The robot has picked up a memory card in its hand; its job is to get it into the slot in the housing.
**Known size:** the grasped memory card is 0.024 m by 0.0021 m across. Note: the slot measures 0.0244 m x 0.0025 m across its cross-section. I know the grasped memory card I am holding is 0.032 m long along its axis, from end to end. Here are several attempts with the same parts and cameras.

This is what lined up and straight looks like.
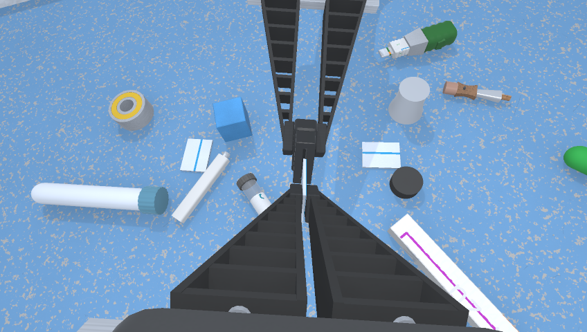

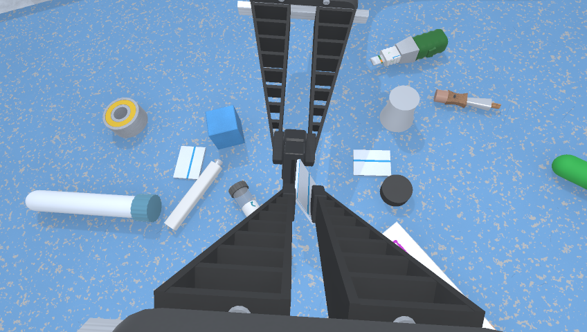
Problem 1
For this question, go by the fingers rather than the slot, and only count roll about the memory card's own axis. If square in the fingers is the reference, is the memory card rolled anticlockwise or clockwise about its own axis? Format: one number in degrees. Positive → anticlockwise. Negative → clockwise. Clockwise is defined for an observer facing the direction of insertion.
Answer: 29.3
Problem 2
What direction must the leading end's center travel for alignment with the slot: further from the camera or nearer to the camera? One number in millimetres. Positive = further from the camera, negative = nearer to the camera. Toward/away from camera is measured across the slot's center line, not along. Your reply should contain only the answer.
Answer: 8.7
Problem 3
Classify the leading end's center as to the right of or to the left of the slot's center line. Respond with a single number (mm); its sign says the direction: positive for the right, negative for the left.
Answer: 9.1
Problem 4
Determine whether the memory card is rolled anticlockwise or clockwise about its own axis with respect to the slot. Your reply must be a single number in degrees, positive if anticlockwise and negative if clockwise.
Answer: 29.3
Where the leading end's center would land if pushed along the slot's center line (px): [306, 164]
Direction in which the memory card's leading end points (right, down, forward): [0.06, -0.69, 0.72]
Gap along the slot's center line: 7.4 mm
